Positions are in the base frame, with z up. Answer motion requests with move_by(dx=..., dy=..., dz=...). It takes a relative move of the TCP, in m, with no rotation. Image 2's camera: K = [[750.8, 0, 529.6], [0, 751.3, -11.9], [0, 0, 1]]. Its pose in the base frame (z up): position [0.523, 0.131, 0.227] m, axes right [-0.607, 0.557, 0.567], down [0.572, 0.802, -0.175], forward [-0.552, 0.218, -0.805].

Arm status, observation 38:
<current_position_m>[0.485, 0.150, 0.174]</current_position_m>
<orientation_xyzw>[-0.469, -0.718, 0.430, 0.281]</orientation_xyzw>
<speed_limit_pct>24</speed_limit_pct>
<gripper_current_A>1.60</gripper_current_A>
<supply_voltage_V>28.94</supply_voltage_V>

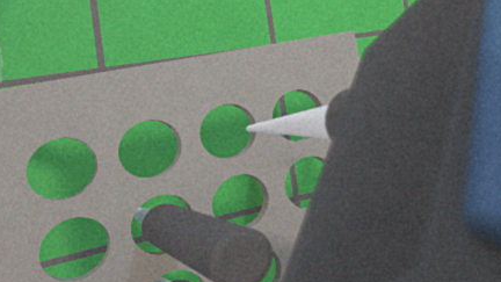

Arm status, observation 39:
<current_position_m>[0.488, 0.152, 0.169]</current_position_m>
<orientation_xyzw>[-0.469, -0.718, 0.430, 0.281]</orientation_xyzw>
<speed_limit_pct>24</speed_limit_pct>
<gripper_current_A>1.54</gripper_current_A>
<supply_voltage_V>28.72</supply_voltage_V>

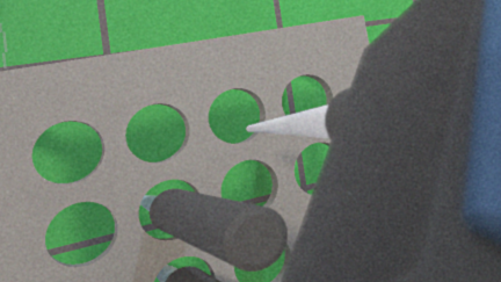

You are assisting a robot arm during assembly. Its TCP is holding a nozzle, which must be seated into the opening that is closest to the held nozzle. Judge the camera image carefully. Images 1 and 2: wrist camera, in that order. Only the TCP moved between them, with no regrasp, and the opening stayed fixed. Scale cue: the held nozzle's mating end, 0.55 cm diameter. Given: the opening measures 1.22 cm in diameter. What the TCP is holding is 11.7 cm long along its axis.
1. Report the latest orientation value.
[-0.469, -0.718, 0.430, 0.281]
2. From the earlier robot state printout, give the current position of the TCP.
[0.488, 0.152, 0.169]
